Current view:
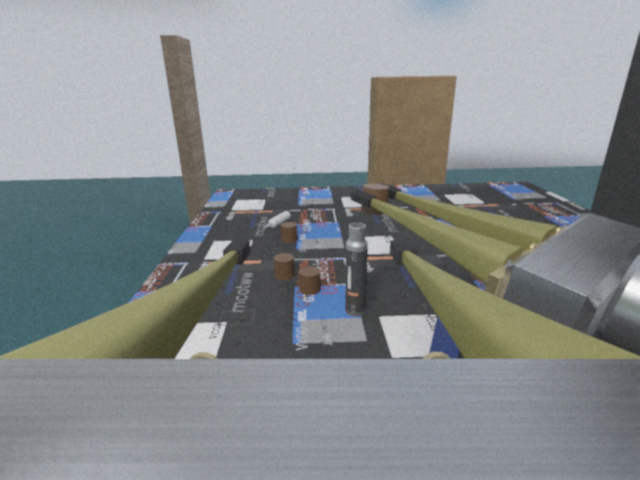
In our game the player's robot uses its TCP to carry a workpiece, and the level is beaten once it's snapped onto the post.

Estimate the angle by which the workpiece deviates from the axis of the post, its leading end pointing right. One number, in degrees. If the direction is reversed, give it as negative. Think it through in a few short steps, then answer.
Leading end at [373, 211]
10 mm back along its center line: [374, 198]
If it were straight, that would be at [374, 199]
The difference has a component of 0.6 px right
At about 1.33 px/mm, that's 0.6 / 1.33 = 0.5 mm
Its rear end leans asin(0.5 / 10) = 3° that way, so its leading end points left
Answer: -3
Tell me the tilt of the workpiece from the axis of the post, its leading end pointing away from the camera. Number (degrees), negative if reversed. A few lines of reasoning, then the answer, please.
If it were straight, the workpiece would be seen about 71° from end-on
It's seen about 75° from end-on
Its rear end leans 75 - 71 = 4° away from the camera, so its leading end points toward the camera
Answer: -4
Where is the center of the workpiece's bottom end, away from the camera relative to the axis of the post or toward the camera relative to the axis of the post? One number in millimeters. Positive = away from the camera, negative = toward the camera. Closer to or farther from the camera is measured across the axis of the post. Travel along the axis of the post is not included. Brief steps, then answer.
Leading end at [373, 211], post at [357, 225]
Gap along the axis ≈ 8.2 mm
Pushed straight on, it lands at [373, 221]
Its miss has a component of 4.4 px away from the camera
Scale that way ≈ 0.46 px/mm
Offset = 4.4 / 0.46 = 9.6 mm
Answer: 9.6
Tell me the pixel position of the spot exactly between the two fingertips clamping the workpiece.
[367, 191]
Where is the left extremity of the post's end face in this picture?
[349, 225]
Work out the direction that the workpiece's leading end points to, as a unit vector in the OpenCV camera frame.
[-0.04, 0.94, 0.34]
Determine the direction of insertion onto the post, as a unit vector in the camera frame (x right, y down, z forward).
[0.02, 0.92, 0.39]
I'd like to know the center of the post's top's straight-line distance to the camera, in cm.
28.9 cm
